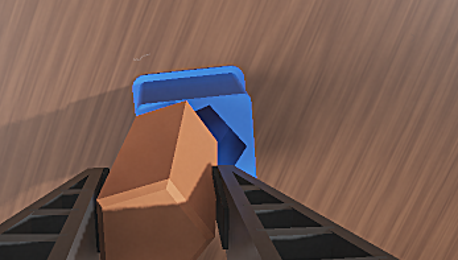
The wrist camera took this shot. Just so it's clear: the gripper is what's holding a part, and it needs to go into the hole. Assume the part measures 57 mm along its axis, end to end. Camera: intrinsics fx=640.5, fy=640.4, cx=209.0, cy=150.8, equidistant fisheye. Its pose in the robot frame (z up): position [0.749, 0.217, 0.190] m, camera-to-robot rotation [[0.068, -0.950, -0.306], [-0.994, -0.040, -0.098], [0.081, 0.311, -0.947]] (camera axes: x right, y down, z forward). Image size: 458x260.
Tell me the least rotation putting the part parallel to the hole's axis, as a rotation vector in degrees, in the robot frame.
[6, 1, 0]

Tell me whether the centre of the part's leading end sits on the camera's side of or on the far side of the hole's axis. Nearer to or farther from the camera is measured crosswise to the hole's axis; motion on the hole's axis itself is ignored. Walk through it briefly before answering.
Tip at (173, 139), hole at (198, 151)
Gap along the axis ≈ 1.9 mm
Pushed straight in, it lands at (173, 137)
Its miss has a component of 17.4 px towards the camera
Scale that way ≈ 3.64 px/mm
Offset = 17.4 / 3.64 = 4.8 mm
So: Camera's side

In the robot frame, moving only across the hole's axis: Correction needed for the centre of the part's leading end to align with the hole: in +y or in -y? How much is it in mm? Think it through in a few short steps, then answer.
Move right ≈ 6.0 mm, along [0.20, -0.98, 0.00]
Move away from the camera ≈ 4.8 mm, along [-0.98, -0.20, 0.00]
y: 6.0 × -0.98 + 4.8 × -0.2 = -6.8 mm
So: 6.8 mm -y

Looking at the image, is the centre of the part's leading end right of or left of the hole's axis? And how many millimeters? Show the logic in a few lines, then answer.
Tip at (173, 139), hole at (198, 151)
Gap along the axis ≈ 1.9 mm
Pushed straight in, it lands at (173, 137)
Its miss has a component of 23.1 px left
Scale that way ≈ 3.82 px/mm
Offset = 23.1 / 3.82 = 6.0 mm
So: 6.0 mm left

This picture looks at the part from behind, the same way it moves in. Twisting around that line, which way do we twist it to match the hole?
Counterclockwise.

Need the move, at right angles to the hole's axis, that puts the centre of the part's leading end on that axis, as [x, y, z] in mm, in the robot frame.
[-3.5, -6.9, 0.0]

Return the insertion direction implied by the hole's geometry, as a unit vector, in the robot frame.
[0.00, 0.00, -1.00]

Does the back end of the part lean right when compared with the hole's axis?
No
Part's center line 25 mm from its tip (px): (165, 173)
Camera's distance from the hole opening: 16.8 cm
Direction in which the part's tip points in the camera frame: [0.02, -0.32, 0.95]
